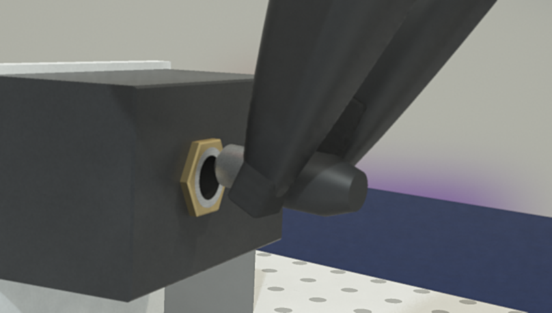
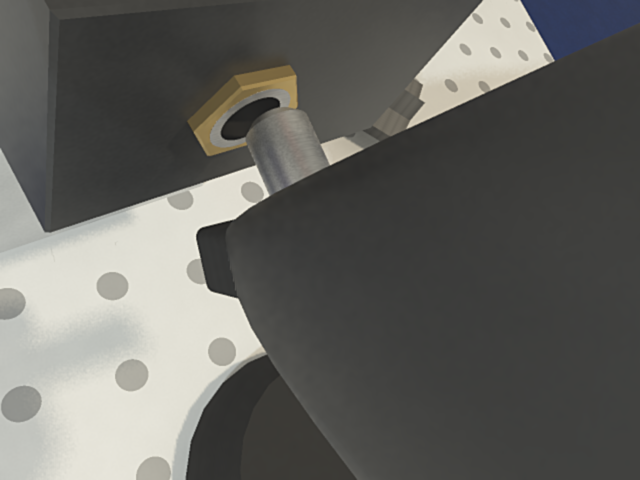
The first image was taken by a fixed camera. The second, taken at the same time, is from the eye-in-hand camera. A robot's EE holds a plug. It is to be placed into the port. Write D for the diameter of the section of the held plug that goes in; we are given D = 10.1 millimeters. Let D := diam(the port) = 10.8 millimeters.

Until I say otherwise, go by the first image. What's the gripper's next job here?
Tilt the plug's tail end 4.3 degrees toward the top of the picture and 6.5 degrees away from the viewer, pivoting on its tip. Shift the plug 3.4 mm toward the bottom of the picture. Then slide it straight in.
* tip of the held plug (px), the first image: [223, 164]
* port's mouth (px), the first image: [209, 177]
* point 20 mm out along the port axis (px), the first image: [286, 186]
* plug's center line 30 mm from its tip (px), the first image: [333, 186]
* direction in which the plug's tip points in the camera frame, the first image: [-0.84, -0.16, 0.52]
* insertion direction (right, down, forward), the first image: [-0.90, -0.09, 0.42]
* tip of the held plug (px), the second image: [272, 120]
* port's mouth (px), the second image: [250, 119]
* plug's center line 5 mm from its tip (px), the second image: [285, 148]
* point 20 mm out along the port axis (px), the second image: [316, 225]
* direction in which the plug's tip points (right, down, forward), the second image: [-0.40, -0.90, 0.17]
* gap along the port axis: 2.9 mm
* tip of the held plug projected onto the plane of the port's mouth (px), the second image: [263, 105]
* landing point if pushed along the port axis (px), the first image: [212, 163]

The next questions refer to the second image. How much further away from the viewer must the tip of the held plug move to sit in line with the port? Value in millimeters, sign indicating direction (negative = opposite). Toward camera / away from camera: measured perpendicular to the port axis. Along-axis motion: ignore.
2.0

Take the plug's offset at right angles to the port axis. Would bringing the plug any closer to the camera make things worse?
Yes
